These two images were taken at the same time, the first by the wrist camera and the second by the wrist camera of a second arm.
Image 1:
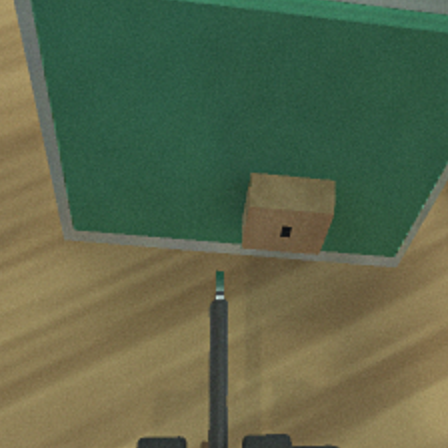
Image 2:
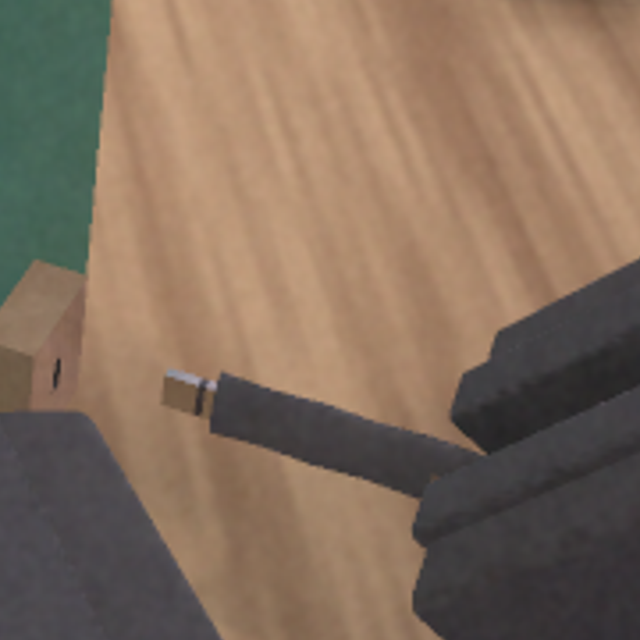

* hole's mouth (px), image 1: [286, 231]
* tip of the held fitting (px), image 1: [219, 275]
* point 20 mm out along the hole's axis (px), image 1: [282, 348]
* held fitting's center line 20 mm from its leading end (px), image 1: [218, 410]
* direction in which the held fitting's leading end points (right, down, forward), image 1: [-0.03, -0.96, 0.28]
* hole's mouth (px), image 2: [56, 373]
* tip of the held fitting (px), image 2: [164, 386]
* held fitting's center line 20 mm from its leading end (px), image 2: [382, 454]
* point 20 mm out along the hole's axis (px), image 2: [245, 440]
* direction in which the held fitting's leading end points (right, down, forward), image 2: [-0.90, -0.28, 0.35]
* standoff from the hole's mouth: 15 mm
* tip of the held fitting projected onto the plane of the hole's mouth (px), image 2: [18, 335]
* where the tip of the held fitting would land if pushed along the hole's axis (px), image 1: [223, 184]

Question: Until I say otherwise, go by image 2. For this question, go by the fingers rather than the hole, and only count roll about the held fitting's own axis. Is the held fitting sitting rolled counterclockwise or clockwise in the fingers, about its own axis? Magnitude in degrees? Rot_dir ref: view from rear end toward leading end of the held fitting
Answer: Unclear from this view: probably between 26 degrees clockwise and 4 degrees counterclockwise. I'd look again from closer, or from another side.

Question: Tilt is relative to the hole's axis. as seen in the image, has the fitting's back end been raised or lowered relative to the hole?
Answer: it's been raised.

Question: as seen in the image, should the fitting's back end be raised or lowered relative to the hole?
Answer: it should be lowered.

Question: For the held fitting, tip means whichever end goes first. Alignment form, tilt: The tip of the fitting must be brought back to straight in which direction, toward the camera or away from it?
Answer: The tip must be brought back 2° away from the camera.

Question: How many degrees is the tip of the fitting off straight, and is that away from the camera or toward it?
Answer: 2°, toward the camera

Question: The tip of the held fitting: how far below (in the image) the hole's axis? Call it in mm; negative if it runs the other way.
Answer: -2

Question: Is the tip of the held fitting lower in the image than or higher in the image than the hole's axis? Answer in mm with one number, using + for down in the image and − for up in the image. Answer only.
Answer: -2

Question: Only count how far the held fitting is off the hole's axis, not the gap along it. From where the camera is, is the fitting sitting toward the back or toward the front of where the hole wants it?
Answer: front

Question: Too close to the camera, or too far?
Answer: Too close.

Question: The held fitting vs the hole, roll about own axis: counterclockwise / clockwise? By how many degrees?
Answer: Can't tell exactly from this view: probably between 18 degrees clockwise and 12 degrees counterclockwise. A closer look or another angle would help.
